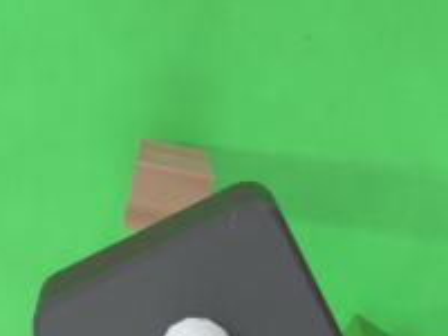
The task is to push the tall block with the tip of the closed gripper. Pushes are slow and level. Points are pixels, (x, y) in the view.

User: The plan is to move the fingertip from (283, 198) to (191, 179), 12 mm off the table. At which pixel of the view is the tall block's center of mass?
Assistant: (167, 185)

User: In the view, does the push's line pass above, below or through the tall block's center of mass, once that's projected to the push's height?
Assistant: Through it

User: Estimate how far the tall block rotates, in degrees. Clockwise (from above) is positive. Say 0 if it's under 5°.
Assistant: 0
